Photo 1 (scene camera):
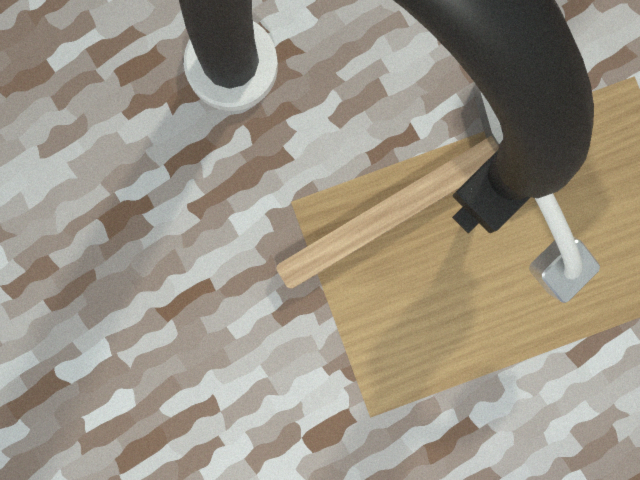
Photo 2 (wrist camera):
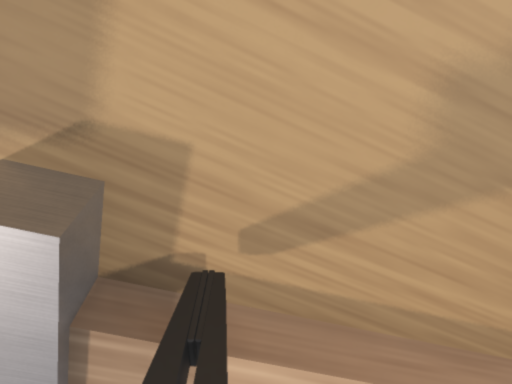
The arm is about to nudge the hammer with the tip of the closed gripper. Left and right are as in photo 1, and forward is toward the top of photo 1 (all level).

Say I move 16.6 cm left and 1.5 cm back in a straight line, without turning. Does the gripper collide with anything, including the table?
Yes.
